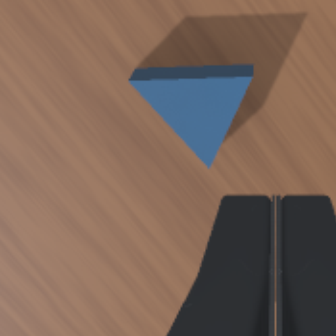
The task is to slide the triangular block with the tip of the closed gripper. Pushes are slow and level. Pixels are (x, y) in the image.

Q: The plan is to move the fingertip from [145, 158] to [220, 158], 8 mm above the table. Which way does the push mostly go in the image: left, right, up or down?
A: right

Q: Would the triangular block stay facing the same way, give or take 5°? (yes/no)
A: no
